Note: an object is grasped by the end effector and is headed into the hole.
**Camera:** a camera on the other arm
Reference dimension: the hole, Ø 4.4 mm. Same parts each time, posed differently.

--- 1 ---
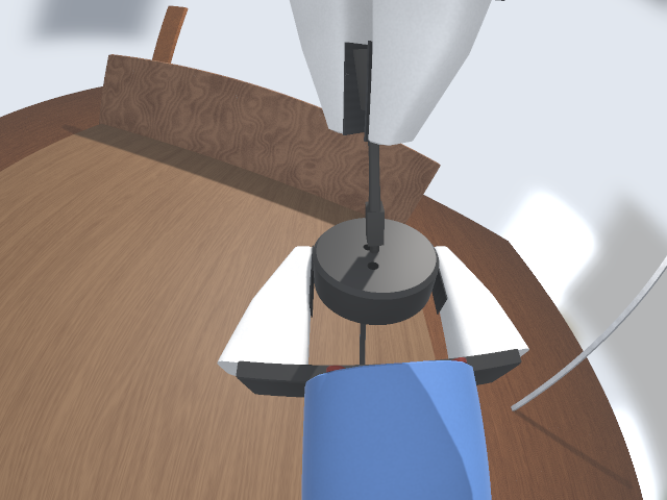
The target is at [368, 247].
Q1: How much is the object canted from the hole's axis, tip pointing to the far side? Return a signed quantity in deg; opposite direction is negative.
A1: 4
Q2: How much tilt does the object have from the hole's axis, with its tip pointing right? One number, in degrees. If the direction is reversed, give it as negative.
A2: 4
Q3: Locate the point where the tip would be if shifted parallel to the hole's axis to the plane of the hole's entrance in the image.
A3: [374, 251]
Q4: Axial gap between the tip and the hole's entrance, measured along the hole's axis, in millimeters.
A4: 0.3 mm

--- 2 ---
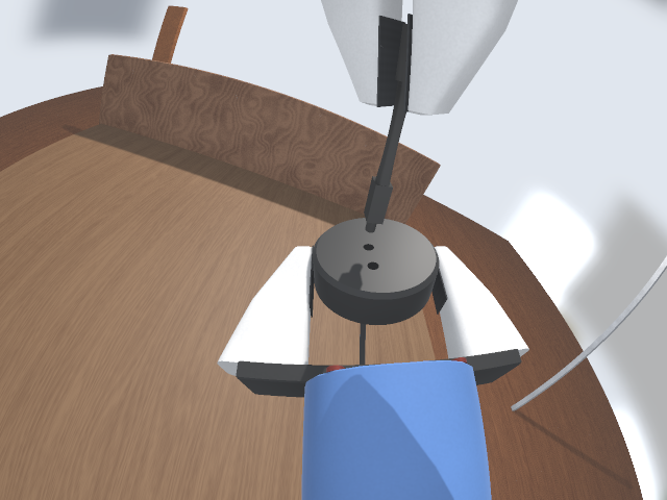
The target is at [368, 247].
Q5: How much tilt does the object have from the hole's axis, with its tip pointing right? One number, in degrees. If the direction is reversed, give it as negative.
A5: -9
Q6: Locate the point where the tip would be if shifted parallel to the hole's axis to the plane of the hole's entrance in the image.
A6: [368, 249]
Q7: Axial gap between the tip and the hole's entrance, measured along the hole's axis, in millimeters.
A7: 9.2 mm

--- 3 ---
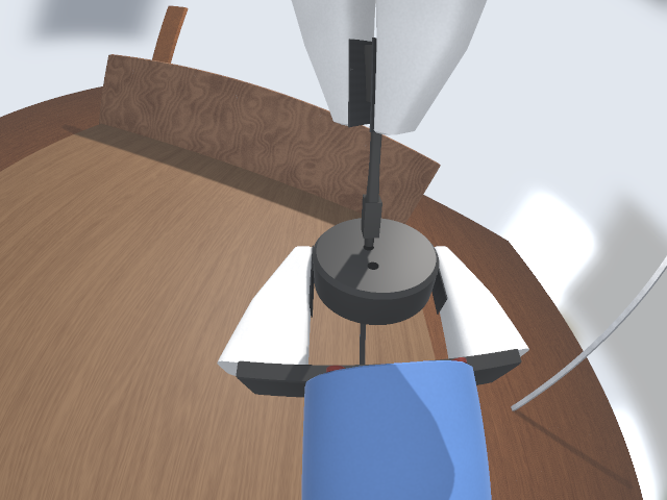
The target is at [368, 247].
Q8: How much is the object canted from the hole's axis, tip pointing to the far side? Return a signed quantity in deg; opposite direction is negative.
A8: 0
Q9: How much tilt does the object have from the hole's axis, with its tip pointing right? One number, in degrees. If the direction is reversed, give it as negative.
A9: 0
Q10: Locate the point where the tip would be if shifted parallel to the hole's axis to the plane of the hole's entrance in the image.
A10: [368, 247]
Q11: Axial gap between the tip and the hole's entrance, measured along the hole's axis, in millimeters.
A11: 1.5 mm

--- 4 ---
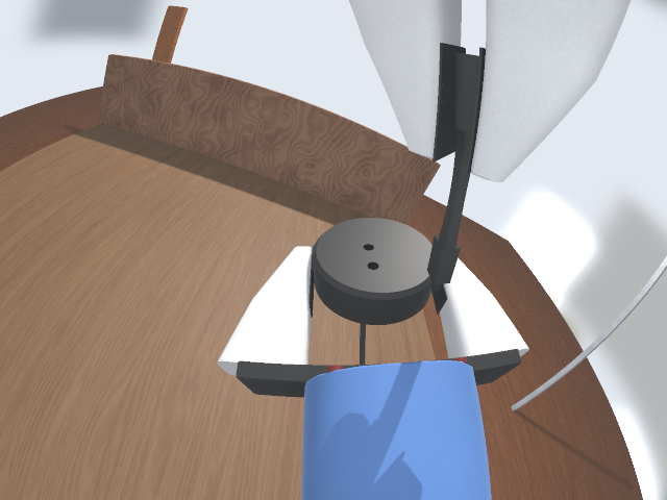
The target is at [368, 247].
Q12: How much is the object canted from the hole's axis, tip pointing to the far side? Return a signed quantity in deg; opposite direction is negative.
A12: 3
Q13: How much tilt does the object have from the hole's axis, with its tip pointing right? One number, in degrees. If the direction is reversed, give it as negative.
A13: 2
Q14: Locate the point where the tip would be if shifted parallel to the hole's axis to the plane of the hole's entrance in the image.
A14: [434, 288]
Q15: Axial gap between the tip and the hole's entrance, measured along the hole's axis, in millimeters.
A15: 0.5 mm

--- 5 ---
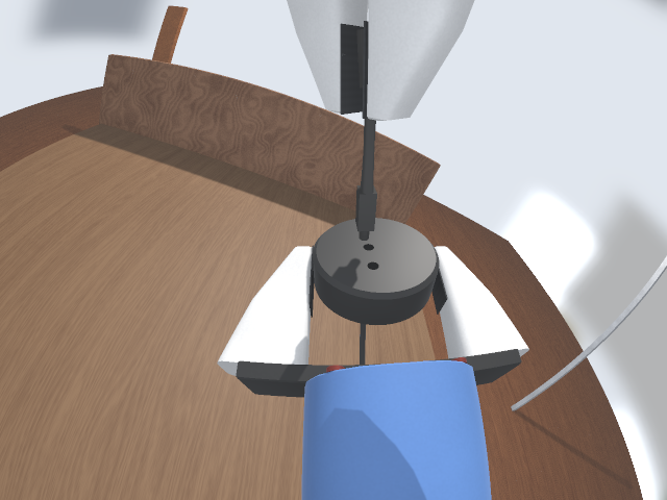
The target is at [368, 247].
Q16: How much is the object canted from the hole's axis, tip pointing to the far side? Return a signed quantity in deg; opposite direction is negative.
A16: 0
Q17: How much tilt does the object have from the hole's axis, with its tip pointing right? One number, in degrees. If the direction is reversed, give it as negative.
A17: 0
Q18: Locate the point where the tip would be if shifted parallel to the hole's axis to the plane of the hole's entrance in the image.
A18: [363, 250]
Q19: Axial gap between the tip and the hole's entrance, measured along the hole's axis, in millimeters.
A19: 6.0 mm

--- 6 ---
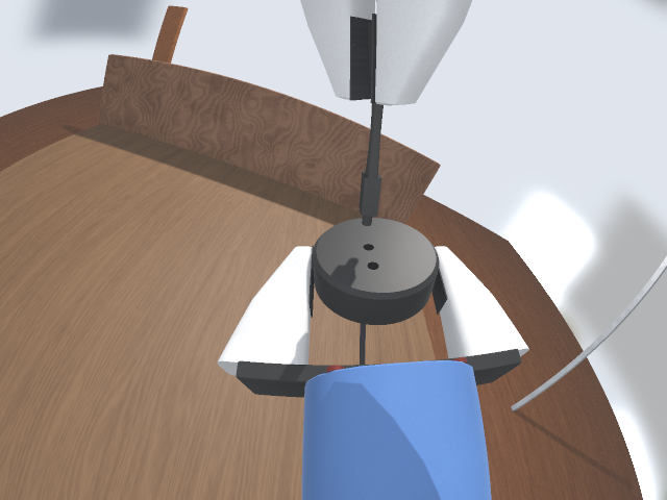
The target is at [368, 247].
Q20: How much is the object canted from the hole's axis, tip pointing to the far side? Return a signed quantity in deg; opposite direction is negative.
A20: -3
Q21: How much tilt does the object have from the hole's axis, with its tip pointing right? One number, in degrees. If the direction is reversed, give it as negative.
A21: -2
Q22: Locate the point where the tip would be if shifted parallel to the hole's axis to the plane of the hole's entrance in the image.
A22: [365, 243]
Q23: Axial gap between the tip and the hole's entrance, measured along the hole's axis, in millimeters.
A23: 9.6 mm

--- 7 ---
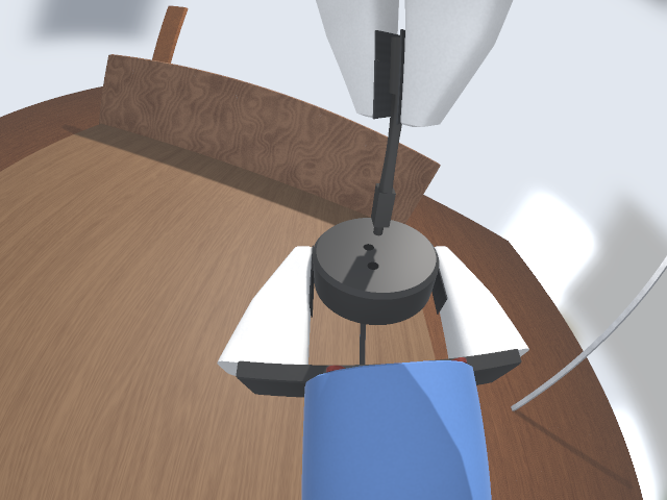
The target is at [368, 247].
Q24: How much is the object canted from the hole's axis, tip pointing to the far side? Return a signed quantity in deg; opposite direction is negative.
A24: 3
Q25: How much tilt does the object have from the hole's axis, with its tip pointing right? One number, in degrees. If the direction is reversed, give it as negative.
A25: -4
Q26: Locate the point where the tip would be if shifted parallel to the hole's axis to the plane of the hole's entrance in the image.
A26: [376, 242]
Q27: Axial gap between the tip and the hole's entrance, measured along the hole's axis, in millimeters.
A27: 4.7 mm

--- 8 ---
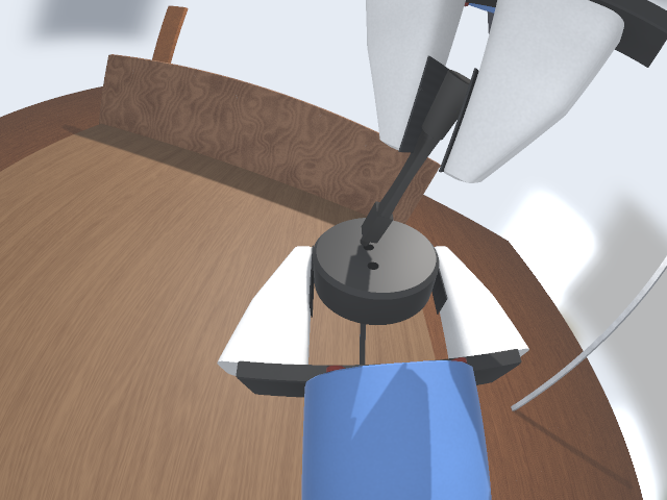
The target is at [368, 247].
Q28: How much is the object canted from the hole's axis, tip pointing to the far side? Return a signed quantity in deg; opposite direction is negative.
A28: 17
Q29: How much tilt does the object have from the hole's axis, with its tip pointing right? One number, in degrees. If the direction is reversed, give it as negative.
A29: -18
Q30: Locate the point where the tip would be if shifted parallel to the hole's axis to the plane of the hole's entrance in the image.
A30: [364, 244]
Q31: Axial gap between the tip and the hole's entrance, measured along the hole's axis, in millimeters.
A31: 0.9 mm
